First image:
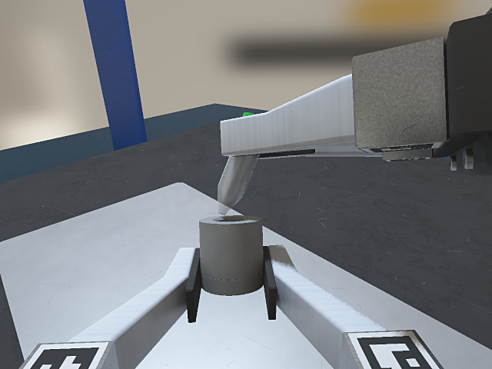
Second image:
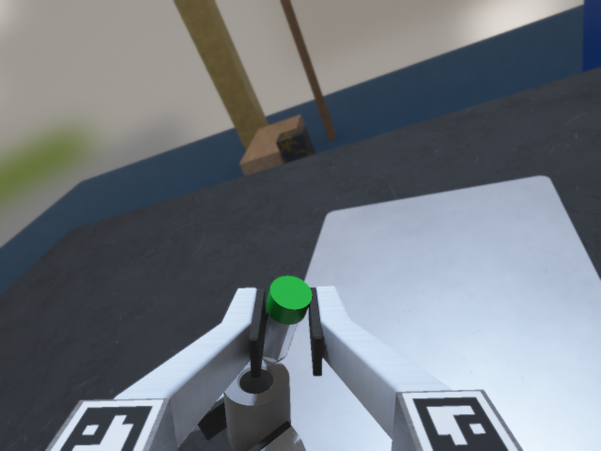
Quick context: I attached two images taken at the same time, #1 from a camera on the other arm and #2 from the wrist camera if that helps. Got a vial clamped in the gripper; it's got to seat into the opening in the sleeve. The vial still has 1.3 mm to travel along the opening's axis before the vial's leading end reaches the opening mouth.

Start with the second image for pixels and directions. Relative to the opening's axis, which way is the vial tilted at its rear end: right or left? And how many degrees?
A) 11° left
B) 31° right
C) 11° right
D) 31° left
C

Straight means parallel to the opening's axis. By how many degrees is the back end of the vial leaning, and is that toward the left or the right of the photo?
11°, toward the right.

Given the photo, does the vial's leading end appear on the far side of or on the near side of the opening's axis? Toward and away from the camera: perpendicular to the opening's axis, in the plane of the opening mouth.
far side

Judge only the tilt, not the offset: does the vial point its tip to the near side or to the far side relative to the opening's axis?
far side

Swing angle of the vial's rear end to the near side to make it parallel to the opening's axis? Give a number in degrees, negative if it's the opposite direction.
-20

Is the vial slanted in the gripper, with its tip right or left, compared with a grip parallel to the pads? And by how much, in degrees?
13° left
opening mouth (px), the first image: (230, 219)
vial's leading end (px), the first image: (221, 213)
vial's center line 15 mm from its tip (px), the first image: (235, 178)
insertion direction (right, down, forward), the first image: [0.02, 1.00, 0.02]
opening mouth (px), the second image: (256, 379)
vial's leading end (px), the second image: (268, 362)
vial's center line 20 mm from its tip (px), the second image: (278, 330)
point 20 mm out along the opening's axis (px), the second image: (253, 330)
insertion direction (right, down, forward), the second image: [0.01, 0.94, 0.35]
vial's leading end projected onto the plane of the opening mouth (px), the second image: (268, 365)
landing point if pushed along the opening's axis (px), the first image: (221, 217)

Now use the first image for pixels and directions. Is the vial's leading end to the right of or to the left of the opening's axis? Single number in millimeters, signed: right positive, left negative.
-3.5

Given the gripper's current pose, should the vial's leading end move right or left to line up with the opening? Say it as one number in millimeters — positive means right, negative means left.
3.5
